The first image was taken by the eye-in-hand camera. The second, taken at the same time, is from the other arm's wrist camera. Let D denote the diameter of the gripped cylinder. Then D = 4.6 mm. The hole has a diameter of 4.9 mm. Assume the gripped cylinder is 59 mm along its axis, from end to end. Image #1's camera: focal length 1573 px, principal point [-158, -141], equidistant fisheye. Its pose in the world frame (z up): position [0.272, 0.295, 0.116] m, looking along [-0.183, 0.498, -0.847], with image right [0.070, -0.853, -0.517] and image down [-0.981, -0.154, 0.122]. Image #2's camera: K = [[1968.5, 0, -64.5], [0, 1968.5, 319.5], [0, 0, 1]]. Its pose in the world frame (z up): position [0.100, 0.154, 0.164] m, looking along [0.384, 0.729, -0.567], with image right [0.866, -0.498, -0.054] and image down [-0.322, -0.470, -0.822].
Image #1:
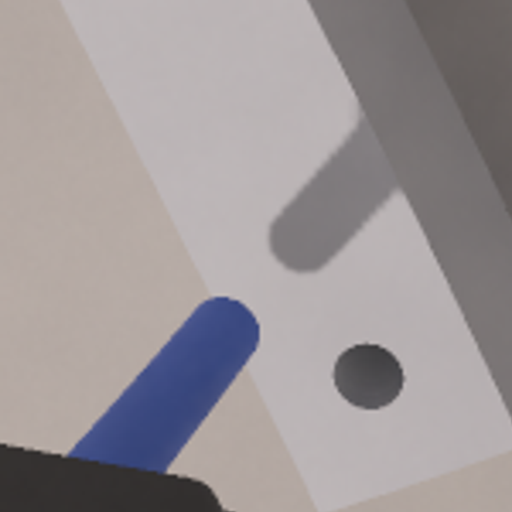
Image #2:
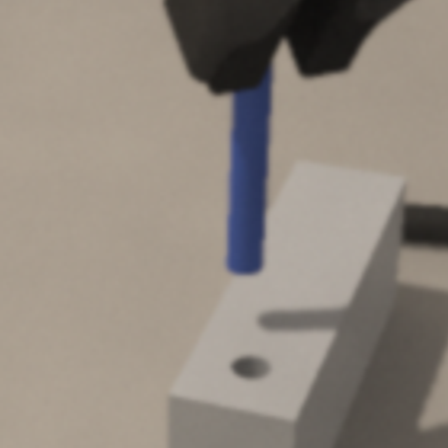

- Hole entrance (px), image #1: [368, 376]
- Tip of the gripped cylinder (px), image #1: [224, 331]
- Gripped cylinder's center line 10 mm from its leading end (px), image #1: [170, 398]
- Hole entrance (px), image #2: [251, 367]
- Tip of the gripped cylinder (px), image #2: [244, 265]
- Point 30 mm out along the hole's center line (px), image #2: [260, 154]
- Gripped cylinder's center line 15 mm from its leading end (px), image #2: [249, 160]
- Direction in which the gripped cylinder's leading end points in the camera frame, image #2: [0.05, 0.82, 0.57]
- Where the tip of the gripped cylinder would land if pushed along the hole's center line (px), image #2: [242, 322]
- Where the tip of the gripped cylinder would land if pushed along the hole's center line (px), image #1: [264, 281]
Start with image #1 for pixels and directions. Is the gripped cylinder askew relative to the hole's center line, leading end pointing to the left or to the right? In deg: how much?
0 degrees
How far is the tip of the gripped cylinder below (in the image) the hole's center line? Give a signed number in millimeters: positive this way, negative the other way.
-6
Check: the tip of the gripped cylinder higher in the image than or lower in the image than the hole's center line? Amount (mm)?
6 mm higher
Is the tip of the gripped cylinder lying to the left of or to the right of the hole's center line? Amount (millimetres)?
8 mm left
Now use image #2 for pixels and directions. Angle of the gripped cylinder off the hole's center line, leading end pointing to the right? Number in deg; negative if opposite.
0
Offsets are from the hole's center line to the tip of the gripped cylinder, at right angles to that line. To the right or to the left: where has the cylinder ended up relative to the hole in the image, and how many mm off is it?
To the left, 1 mm
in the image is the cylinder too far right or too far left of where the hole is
too far left
